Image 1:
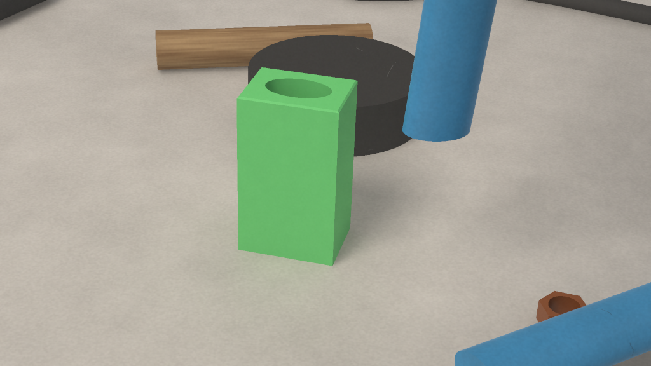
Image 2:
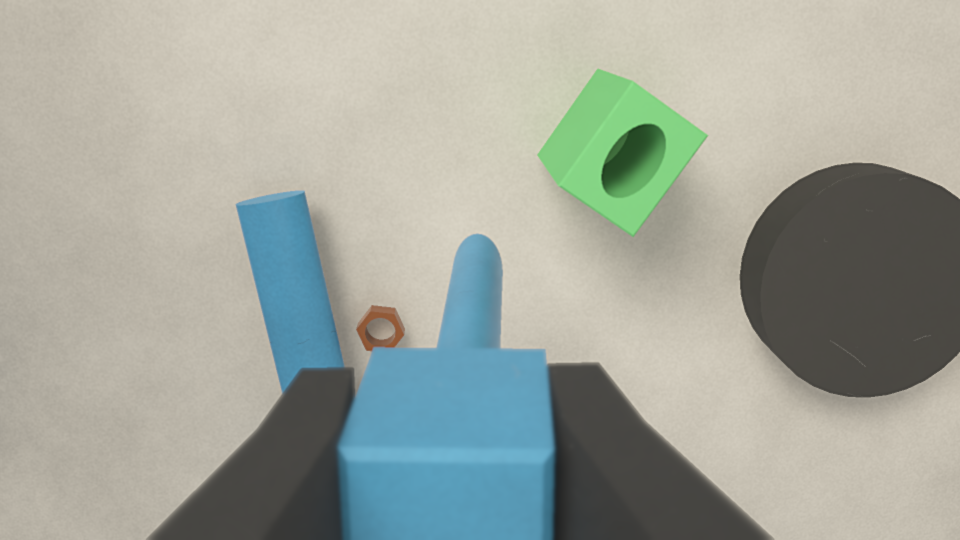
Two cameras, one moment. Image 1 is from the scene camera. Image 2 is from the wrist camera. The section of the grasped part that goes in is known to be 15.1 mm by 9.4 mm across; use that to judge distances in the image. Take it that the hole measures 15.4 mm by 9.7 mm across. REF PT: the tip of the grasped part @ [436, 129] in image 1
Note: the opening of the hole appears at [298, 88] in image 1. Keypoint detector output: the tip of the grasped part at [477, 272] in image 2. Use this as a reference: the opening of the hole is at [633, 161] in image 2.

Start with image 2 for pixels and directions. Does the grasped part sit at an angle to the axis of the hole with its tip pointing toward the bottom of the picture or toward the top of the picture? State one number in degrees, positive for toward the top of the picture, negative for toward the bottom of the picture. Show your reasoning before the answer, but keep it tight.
Tip at [477, 272]
50 mm back along its center line: [464, 385]
If it were straight, that would be at [492, 368]
The difference has a component of 18.0 px toward the bottom of the picture
At about 6.8 px/mm, that's 18.0 / 6.8 = 2.6 mm
Its tail end leans asin(2.6 / 50) = 3° that way, so its tip points toward the top of the picture
=> 3

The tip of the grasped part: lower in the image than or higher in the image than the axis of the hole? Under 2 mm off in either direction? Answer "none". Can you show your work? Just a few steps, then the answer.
Tip at [477, 272], hole at [633, 161]
Gap along the axis ≈ 0.7 mm
Pushed straight in, it lands at [477, 271]
Its miss has a component of 108.9 px toward the bottom of the picture
Scale that way ≈ 5.25 px/mm
Offset = 108.9 / 5.25 = 20.7 mm
=> lower

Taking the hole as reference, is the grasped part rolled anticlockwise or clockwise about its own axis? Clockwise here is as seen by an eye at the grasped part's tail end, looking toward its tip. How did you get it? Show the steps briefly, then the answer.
Across its tip, its midline runs from [453, 272] to [502, 272]
Matched to the hole, that would run from [457, 258] to [498, 285]
So it's rolled about 35° anticlockwise
=> anticlockwise

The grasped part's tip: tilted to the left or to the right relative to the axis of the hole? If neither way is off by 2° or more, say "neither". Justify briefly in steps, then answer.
Tip at [477, 272]
50 mm back along its center line: [464, 385]
If it were straight, that would be at [492, 368]
The difference has a component of 27.1 px to the left
At about 7.26 px/mm, that's 27.1 / 7.26 = 3.7 mm
Its tail end leans asin(3.7 / 50) = 4° that way, so its tip points to the right
=> right

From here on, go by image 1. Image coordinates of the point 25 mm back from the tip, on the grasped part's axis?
[457, 20]

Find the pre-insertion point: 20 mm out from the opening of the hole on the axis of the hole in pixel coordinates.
[300, 3]

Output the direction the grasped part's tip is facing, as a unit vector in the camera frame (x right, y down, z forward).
[-0.11, 0.84, 0.54]

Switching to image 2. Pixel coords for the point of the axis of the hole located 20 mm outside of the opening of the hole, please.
[657, 179]

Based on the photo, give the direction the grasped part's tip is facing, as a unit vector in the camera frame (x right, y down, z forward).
[0.03, -0.31, 0.95]

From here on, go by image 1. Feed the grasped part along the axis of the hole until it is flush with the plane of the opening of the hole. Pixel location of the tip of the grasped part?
[436, 132]
